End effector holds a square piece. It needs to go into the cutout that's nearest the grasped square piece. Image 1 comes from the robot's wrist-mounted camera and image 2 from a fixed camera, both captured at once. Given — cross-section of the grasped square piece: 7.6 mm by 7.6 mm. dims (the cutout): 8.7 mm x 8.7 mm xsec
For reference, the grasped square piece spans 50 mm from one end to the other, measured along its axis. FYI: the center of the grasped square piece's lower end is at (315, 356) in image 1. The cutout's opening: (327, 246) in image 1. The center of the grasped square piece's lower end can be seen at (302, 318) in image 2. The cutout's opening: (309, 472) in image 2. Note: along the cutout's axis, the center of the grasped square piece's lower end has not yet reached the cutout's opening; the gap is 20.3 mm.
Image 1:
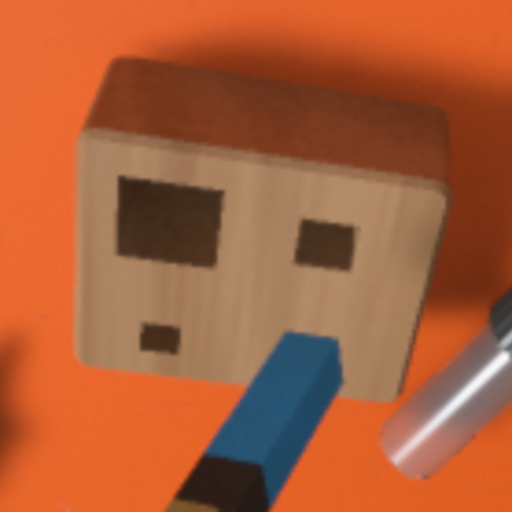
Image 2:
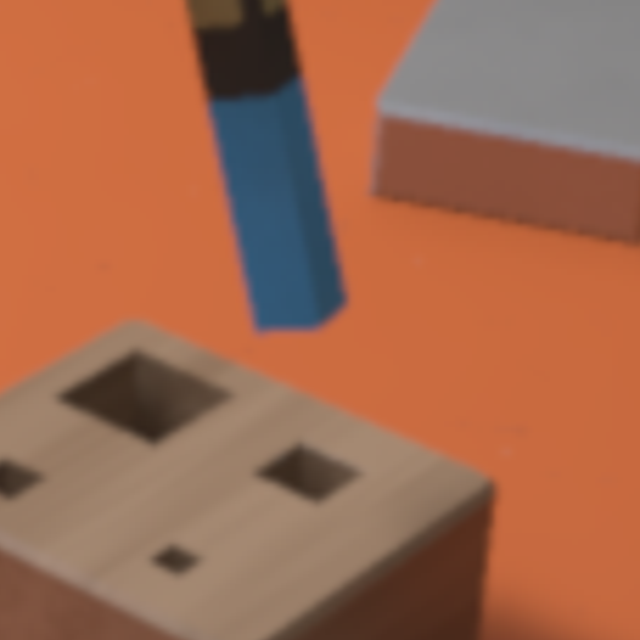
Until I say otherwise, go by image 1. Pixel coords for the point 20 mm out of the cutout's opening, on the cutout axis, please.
(319, 337)

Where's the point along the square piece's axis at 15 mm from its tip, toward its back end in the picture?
(269, 429)

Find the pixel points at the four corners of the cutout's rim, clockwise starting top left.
(301, 219), (361, 227), (351, 272), (294, 264)

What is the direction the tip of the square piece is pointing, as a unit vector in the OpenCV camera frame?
[0.29, -0.54, 0.79]

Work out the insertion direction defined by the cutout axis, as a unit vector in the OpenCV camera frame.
[-0.03, -0.62, 0.78]

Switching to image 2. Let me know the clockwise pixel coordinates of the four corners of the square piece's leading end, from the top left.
(254, 333), (283, 307), (348, 303), (321, 329)

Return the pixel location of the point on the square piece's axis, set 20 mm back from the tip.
(263, 131)

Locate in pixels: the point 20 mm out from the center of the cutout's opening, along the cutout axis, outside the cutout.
(322, 309)

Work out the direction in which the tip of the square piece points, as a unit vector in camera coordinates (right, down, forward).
[0.20, 0.88, 0.44]

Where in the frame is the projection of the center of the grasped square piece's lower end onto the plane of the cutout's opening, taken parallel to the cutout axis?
(290, 483)

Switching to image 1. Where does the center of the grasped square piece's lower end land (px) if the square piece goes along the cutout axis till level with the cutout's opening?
(323, 263)

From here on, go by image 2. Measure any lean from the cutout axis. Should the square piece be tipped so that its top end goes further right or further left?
right

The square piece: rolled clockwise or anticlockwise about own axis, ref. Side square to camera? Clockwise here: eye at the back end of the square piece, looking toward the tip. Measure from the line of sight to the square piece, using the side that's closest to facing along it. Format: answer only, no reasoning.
clockwise

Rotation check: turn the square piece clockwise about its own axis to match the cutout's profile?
yes

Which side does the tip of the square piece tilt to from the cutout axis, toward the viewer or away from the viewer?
toward

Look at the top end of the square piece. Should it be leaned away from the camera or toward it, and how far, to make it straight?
Toward the camera, 11.5 degrees

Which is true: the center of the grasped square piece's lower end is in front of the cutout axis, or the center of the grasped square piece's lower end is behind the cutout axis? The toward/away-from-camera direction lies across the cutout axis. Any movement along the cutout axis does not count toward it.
in front

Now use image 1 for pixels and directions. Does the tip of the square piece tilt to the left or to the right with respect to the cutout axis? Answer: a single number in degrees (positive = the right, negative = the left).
18.8
